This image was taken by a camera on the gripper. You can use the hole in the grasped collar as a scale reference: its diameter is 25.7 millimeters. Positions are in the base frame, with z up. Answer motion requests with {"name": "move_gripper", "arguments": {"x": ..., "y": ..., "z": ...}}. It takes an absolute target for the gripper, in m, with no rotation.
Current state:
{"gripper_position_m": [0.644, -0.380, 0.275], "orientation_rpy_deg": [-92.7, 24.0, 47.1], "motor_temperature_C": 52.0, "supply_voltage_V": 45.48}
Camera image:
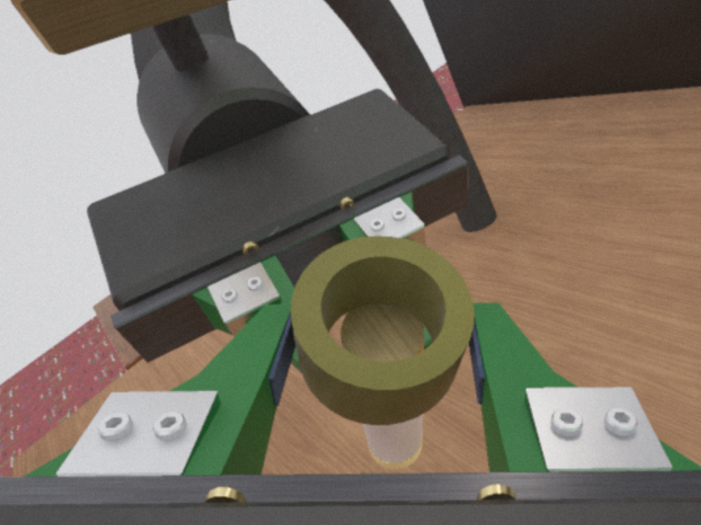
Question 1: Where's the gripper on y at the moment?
-0.380
